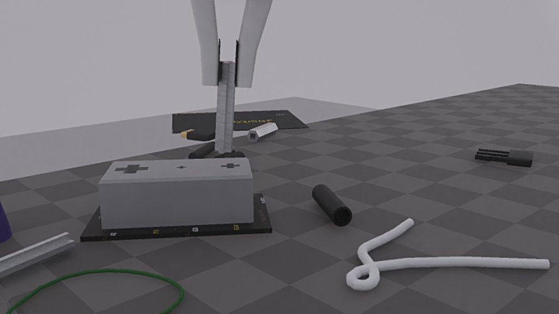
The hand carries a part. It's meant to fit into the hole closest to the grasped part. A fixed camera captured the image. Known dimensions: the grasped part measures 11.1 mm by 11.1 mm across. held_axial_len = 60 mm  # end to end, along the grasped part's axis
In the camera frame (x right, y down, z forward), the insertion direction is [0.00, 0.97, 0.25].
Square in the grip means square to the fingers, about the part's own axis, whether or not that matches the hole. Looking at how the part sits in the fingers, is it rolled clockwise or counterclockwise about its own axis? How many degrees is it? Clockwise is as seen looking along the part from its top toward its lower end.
Hard to tell from this view: somewhere between 36° clockwise and 7° clockwise. A closer look or another angle would help.
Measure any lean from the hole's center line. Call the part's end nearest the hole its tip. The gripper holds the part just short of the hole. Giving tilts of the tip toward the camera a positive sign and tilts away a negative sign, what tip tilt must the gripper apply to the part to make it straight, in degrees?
+4°
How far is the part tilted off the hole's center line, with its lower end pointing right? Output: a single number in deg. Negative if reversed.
-4
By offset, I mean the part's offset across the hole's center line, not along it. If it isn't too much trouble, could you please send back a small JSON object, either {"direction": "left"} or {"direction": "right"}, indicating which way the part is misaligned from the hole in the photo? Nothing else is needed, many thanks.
{"direction": "left"}
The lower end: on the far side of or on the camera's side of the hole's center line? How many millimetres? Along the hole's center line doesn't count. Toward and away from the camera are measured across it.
Unclear from this view: somewhere between 3.0 mm to the camera's side and 8.0 mm to the far side. A closer look or another angle would help.
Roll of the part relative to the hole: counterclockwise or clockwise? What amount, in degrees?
Can't tell exactly from this view: probably between 33° clockwise and 4° clockwise. I'd look again from closer, or from another side.
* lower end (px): (223, 150)
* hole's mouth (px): (230, 165)
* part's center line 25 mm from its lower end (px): (225, 115)
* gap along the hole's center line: 10.7 mm
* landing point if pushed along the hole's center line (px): (223, 166)
